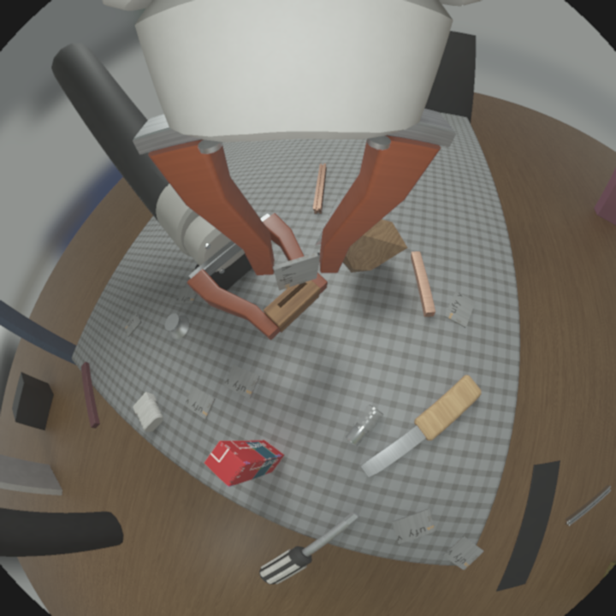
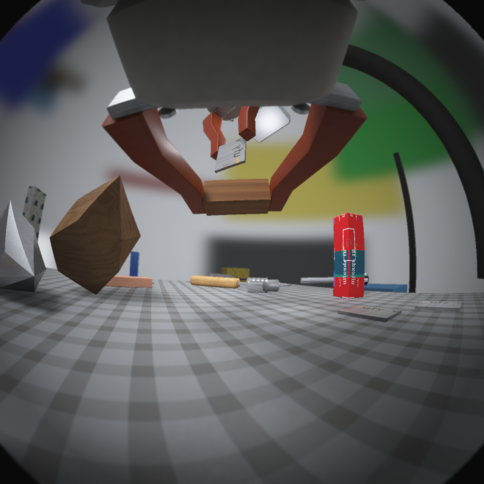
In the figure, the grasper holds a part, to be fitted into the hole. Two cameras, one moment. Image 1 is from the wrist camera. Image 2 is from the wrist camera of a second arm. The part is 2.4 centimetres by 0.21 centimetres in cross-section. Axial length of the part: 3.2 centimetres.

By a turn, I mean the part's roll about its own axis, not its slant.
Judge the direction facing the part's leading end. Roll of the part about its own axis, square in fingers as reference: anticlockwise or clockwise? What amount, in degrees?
clockwise, 17°

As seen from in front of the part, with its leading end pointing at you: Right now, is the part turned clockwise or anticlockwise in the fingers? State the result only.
clockwise

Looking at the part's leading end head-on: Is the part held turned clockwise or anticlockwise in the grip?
clockwise

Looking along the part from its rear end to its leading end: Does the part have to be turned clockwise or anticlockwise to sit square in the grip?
clockwise
